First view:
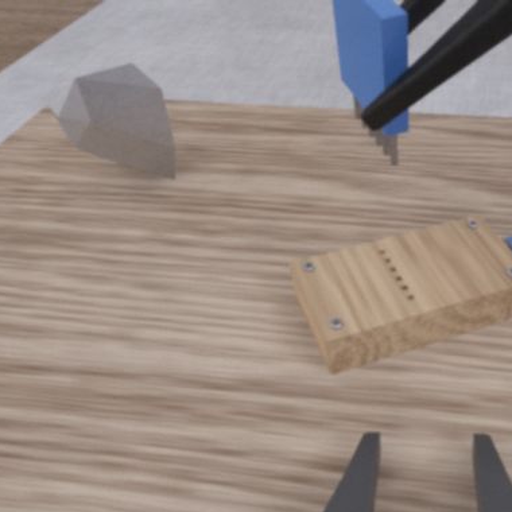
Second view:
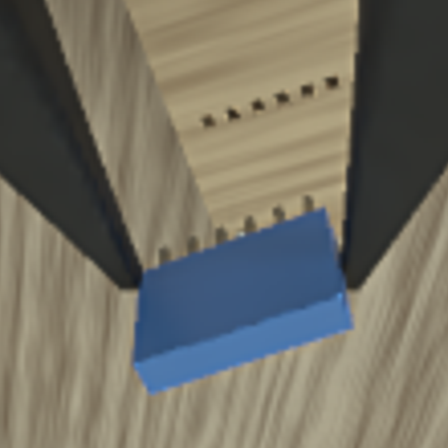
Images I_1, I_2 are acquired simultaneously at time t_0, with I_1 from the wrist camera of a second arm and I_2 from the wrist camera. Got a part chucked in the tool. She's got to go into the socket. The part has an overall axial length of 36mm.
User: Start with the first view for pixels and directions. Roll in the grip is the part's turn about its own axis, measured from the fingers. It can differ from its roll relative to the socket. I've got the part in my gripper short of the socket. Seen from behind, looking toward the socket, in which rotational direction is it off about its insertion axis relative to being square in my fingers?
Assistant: Counter-clockwise
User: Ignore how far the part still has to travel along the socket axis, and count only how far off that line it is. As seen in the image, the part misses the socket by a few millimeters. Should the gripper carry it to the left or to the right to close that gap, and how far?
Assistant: To the right, 4.2 mm
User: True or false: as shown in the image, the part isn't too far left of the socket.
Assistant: False
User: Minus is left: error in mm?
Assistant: -4.2 mm
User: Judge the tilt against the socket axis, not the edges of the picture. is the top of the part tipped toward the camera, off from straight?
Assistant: yes
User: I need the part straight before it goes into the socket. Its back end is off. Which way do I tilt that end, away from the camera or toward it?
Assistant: Away from the camera.
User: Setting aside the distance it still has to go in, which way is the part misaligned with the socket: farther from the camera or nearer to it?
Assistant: Farther
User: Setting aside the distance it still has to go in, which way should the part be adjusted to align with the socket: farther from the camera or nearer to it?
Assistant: Nearer
